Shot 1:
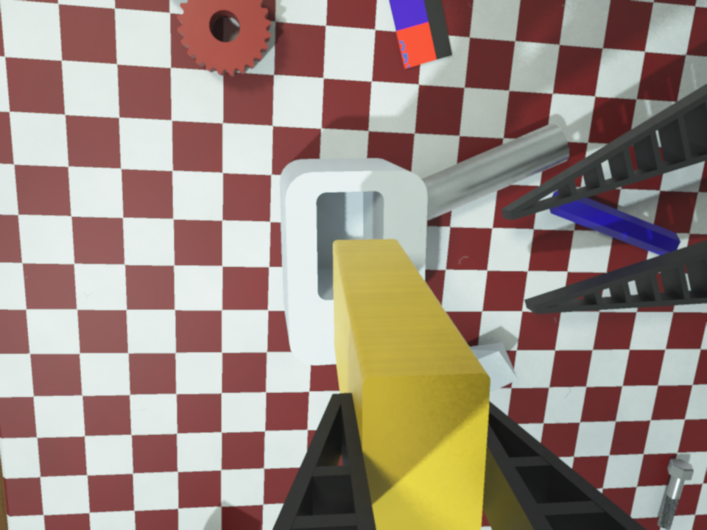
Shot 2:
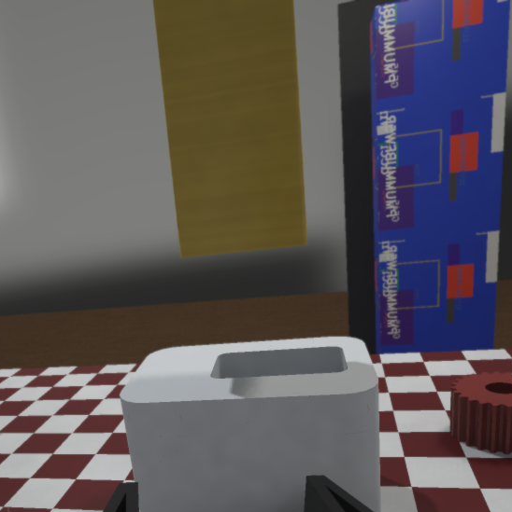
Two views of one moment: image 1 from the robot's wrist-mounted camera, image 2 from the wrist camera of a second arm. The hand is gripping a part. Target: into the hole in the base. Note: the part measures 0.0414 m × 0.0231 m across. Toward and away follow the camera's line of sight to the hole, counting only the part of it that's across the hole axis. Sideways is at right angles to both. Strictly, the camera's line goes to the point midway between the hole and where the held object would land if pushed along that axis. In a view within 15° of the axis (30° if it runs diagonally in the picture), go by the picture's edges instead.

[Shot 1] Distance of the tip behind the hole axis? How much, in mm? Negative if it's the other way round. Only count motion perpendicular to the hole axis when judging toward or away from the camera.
7
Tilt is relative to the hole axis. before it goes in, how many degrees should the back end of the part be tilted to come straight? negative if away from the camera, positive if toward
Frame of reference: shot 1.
-2°
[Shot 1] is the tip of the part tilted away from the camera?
yes
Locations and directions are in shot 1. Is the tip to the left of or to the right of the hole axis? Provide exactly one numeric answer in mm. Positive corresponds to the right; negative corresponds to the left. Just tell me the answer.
-5
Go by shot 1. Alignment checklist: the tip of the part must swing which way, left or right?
left
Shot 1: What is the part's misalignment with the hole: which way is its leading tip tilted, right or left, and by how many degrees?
Right, 4 degrees
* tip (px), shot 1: (365, 295)
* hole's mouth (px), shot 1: (350, 246)
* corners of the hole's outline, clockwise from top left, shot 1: (315, 192), (384, 190), (382, 297), (317, 300)
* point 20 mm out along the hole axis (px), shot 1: (358, 258)
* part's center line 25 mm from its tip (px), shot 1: (373, 320)
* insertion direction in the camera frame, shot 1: [-0.15, -0.26, 0.95]
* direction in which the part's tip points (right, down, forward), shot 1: [-0.07, -0.27, 0.96]
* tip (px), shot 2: (245, 249)
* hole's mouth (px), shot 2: (277, 361)
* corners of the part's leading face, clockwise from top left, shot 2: (179, 258), (191, 253), (306, 241), (307, 244)
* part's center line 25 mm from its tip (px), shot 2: (238, 173)
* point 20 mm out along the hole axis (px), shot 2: (273, 308)
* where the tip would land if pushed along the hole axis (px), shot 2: (255, 362)
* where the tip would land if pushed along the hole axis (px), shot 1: (348, 265)
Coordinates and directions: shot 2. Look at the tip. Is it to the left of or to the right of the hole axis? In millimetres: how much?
8 mm left
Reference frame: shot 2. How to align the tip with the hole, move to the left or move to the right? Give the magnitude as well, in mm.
8 mm right
